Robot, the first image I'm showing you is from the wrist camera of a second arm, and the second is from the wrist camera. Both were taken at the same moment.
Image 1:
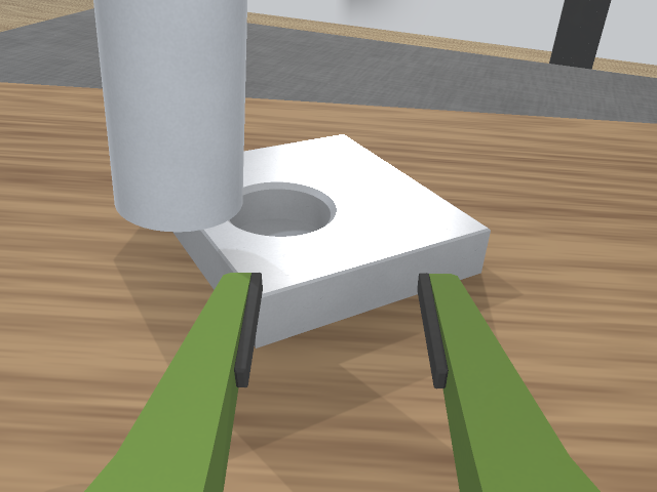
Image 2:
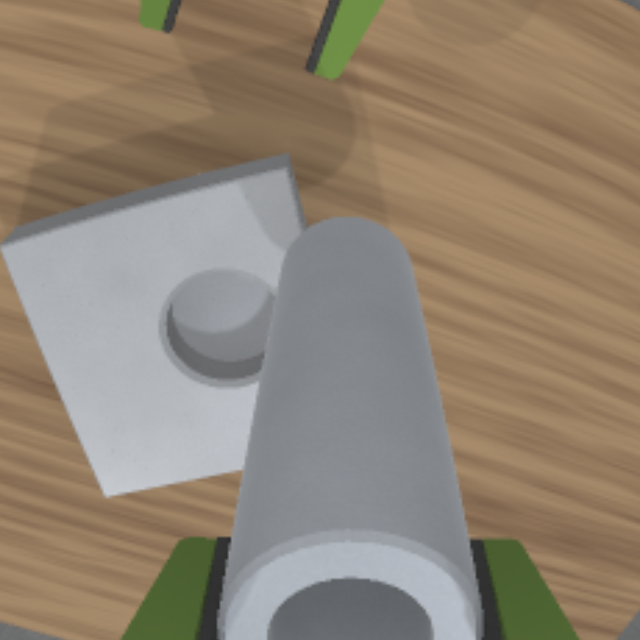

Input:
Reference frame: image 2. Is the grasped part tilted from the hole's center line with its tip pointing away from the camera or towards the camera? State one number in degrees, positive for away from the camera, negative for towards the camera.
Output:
+1

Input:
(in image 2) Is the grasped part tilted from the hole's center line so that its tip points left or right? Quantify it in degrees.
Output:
2° right

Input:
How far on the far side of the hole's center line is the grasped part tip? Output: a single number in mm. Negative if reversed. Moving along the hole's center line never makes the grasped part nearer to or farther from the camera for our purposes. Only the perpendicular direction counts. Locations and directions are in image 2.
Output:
-26.6

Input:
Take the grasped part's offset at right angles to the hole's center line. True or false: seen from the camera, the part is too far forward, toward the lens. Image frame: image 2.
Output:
True
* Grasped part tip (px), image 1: (180, 199)
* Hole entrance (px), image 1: (279, 207)
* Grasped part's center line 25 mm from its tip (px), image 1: (177, 117)
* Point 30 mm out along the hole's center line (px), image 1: (280, 126)
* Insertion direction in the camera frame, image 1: [-0.05, 0.85, 0.52]
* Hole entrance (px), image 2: (224, 330)
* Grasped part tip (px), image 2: (346, 279)
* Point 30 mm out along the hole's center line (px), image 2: (215, 377)
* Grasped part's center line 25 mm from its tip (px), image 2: (347, 315)
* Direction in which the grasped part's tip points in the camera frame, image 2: [0.01, -0.58, 0.81]
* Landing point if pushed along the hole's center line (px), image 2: (344, 255)
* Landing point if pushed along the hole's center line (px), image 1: (184, 254)

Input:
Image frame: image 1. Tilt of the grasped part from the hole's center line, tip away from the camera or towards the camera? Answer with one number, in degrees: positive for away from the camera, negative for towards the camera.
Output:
+1

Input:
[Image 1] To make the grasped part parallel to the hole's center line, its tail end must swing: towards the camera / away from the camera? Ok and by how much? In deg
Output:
1° away
